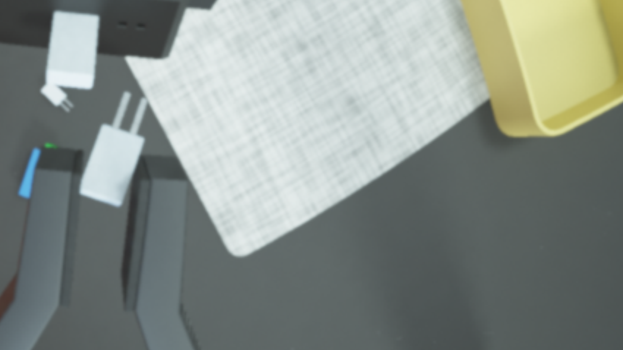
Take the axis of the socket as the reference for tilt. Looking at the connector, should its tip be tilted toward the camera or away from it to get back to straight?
away
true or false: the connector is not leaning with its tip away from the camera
true
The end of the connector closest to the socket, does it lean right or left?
It leans right.
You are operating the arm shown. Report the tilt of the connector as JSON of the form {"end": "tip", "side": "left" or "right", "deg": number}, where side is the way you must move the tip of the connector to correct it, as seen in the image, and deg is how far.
{"end": "tip", "side": "left", "deg": 16}
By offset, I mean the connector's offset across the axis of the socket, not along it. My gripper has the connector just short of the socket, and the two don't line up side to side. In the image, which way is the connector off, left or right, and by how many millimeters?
Right, 1.4 mm
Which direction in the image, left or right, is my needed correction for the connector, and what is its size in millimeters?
Left, 1.4 mm
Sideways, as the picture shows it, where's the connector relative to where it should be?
Too far right
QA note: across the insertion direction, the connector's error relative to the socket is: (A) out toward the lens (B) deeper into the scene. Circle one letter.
B
